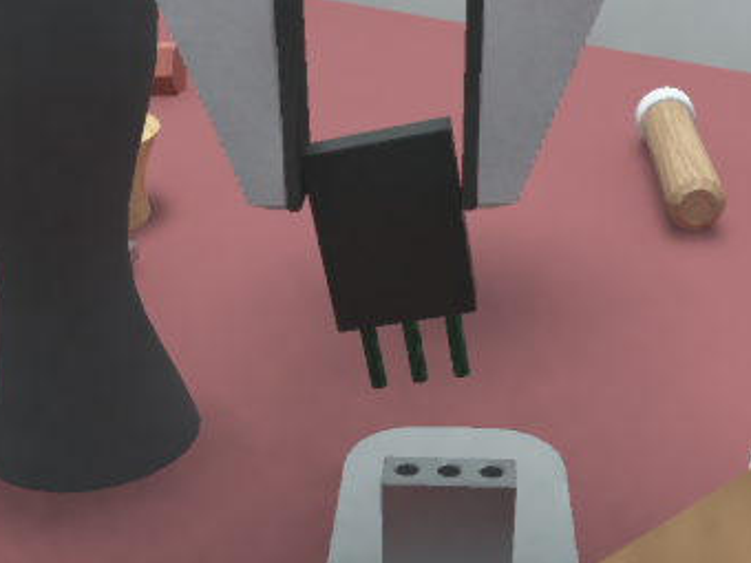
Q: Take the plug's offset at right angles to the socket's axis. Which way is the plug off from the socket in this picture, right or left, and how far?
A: Left, 3.6 mm

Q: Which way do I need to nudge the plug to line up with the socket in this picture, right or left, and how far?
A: Right, 3.6 mm

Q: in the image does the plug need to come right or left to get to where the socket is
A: right

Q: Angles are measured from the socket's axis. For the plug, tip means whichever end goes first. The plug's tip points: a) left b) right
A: b

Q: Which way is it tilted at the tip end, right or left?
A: right

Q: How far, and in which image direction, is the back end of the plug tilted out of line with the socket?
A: 10° to the left

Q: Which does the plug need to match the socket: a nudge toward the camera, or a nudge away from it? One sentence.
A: It needs a nudge toward the camera.

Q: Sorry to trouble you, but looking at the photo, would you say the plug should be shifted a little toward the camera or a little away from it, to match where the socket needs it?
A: toward

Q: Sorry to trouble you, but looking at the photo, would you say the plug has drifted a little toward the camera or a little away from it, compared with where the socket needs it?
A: away

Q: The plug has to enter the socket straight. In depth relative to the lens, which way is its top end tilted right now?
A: Away from the lens

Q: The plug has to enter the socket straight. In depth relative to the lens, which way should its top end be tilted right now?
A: Toward the lens

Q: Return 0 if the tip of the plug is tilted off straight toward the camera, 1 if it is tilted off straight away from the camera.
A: 0
